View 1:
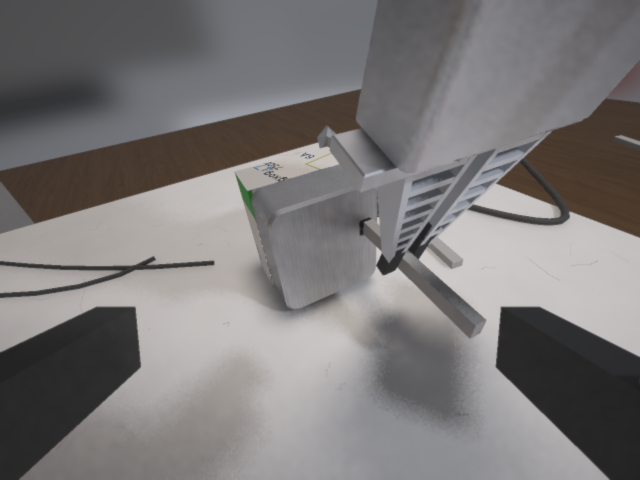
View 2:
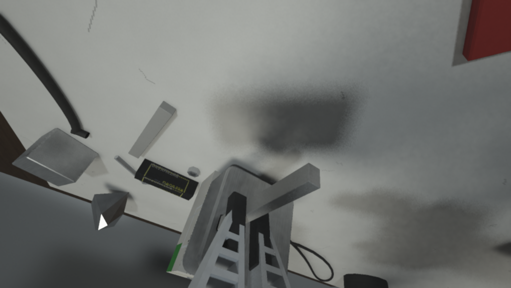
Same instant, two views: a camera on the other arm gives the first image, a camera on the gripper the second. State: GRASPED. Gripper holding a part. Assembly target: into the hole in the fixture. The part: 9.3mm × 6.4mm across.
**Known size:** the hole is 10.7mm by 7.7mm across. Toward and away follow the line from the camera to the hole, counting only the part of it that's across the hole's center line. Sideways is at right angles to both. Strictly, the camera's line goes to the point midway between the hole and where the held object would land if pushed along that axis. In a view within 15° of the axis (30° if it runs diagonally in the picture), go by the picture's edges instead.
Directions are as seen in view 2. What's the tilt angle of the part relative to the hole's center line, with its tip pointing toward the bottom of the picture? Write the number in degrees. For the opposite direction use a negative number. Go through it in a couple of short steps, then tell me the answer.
Tip at (223, 224)
50 mm back along its center line: (267, 200)
If it were straight, that would be at (267, 206)
The difference has a component of 5.0 px toward the top of the picture
At about 2.11 px/mm, that's 5.0 / 2.11 = 2.4 mm
Its rear end leans asin(2.4 / 50) = 3° that way, so its tip points toward the bottom of the picture
Answer: 3
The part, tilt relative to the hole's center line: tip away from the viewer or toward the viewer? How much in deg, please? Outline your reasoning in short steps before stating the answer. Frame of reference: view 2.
If it were straight, the part would be seen about 27° from end-on
It's seen about 29° from end-on
Its rear end leans 29 - 27 = 2° away from the viewer, so its tip points toward the viewer
Answer: 2° toward
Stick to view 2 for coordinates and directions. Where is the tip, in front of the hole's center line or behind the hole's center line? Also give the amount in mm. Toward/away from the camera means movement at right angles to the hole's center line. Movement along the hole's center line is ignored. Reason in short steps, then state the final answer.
View 2: tip at (223, 224), hole at (223, 224)
View 1: tip at (367, 226), hole at (365, 226)
Let g be the gap along the axis, d the offset away from view 2's camera, and s the offset downward in view 2
s ≈ 0.1 mm
In view 2 it looks -0.3 mm out along the axis: 0.45 g + 0.89 d = -0.3
In view 1 it looks 1.0 mm out along the axis: 0.72 g + 0.02 d - 0.69 s = 1.0
Solving: g = 1.5 mm, d = -1.1 mm
Answer: 1.1 mm in front
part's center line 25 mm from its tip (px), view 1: (393, 250)
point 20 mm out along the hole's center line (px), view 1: (385, 243)
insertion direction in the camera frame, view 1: [-0.45, -0.50, 0.74]
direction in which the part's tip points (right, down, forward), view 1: [-0.45, -0.55, 0.70]
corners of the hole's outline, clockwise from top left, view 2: (221, 214), (230, 218), (226, 234), (216, 230)
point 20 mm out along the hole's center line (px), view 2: (238, 218)
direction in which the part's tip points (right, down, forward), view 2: [-0.54, 0.49, 0.68]
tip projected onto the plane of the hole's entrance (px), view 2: (222, 225)
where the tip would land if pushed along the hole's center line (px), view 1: (366, 225)
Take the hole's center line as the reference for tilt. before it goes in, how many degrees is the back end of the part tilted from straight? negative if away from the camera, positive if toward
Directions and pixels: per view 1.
-3°
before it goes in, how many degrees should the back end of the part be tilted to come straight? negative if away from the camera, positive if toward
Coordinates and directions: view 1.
+3°
